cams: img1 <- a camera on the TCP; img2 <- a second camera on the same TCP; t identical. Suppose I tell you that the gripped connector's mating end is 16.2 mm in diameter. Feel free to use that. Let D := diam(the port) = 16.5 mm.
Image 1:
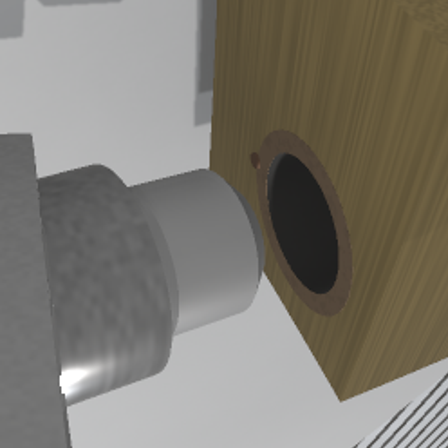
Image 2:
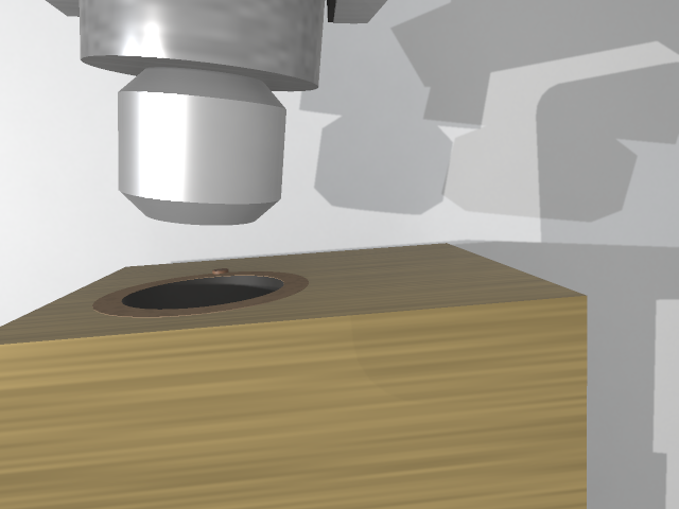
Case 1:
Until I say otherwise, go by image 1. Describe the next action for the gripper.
Swing the gripped connector's rear end 10° further from the camera, pivoting on its tip. Shift the gripped connector 0.9 mm toward the bottom of the picture. Then guide it straight in.
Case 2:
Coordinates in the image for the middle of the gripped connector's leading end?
(235, 236)
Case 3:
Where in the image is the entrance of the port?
(300, 224)
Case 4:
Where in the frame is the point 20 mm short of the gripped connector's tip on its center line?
(65, 287)
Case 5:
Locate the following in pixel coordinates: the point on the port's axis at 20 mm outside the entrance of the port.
(134, 277)
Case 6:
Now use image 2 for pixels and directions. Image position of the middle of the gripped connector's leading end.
(202, 215)
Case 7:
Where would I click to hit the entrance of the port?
(205, 290)
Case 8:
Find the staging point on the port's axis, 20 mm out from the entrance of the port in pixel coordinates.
(186, 94)
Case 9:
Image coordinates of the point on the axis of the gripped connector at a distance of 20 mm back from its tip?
(208, 11)
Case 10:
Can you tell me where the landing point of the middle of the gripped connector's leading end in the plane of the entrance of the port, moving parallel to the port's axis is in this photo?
(209, 288)
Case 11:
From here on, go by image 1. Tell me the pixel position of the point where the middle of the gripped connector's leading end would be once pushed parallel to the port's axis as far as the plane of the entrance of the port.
(297, 217)
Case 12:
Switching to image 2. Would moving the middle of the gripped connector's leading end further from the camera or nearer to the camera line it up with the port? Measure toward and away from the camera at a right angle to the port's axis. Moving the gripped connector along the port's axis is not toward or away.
nearer
